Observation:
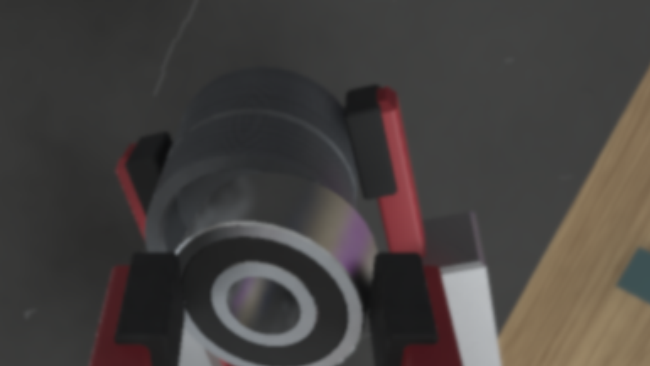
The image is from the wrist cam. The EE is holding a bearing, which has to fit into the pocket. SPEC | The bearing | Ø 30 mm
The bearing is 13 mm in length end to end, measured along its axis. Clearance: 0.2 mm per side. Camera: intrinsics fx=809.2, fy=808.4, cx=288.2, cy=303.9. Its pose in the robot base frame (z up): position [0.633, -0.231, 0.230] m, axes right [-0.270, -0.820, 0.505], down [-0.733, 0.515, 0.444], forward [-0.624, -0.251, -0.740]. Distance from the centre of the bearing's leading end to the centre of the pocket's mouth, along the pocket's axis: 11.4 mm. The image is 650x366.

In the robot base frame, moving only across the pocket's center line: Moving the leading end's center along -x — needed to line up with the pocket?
Yes

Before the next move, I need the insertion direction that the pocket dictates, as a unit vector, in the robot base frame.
[0.00, -0.60, -0.80]

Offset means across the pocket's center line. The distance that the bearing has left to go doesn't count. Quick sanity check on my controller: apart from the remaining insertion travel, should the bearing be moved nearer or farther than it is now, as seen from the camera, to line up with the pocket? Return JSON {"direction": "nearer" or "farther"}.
{"direction": "farther"}

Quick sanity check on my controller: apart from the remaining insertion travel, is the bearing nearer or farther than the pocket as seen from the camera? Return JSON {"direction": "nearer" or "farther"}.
{"direction": "nearer"}

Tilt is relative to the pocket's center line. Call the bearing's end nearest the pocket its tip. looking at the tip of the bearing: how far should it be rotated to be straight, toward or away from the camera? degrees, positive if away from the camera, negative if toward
+2°

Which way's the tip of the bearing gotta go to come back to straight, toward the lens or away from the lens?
Away

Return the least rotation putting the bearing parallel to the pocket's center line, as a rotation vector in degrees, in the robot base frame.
[9, -2, 1]

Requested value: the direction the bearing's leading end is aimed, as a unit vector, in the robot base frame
[-0.04, -0.71, -0.70]

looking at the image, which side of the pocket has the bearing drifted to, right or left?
right

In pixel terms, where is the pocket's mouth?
[248, 246]

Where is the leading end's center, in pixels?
[284, 254]

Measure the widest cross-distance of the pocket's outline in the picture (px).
174 px

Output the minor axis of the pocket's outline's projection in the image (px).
136 px

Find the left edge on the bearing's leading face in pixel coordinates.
[194, 229]

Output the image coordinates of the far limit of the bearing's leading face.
[271, 320]

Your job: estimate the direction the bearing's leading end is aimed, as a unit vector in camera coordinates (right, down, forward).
[0.24, -0.65, 0.72]

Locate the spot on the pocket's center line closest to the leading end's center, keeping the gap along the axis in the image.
[240, 288]

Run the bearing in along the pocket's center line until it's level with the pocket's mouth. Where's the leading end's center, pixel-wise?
[290, 212]

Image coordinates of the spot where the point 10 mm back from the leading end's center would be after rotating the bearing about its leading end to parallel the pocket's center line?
[278, 295]
